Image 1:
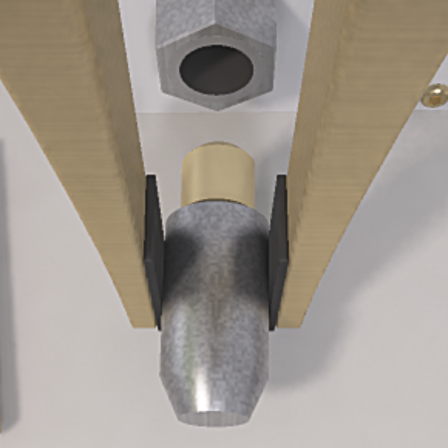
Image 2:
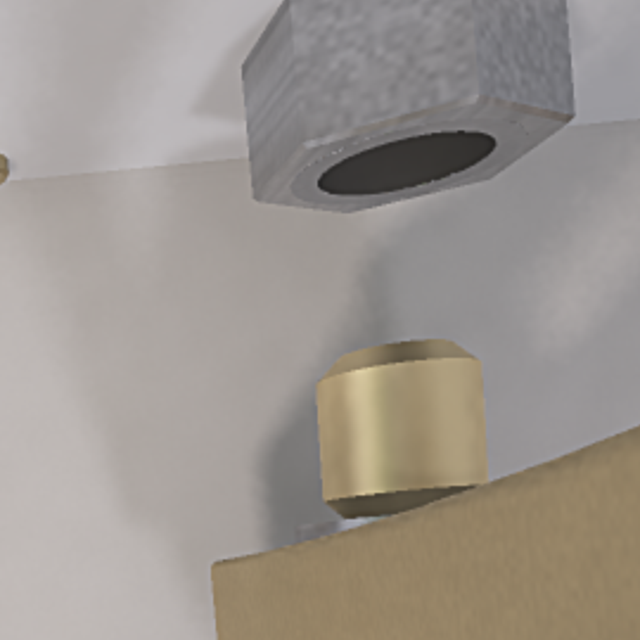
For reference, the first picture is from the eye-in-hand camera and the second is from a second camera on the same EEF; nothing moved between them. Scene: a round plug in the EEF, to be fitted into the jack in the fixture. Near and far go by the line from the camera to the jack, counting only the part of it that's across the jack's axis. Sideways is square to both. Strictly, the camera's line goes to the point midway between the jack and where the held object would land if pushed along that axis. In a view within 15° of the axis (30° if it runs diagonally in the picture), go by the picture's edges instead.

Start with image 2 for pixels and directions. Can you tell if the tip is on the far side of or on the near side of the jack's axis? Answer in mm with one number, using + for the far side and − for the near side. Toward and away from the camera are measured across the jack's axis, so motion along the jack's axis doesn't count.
+4.7
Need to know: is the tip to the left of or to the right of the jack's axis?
left
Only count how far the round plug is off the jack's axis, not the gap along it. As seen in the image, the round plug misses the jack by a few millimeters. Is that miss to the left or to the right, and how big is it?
To the left, 1.9 mm
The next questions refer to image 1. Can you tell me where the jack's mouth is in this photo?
[216, 71]
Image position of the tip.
[218, 156]
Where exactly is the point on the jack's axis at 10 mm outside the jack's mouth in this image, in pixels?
[216, 120]
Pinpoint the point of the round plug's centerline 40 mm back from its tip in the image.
[214, 371]
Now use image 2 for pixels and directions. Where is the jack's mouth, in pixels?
[404, 165]
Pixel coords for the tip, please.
[395, 351]
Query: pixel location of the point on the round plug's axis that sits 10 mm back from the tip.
[402, 470]
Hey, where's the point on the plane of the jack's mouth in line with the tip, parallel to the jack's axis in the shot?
[381, 187]
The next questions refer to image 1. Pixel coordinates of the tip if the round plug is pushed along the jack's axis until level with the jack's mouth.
[218, 89]
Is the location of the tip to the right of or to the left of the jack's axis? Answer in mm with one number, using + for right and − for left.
+0.4
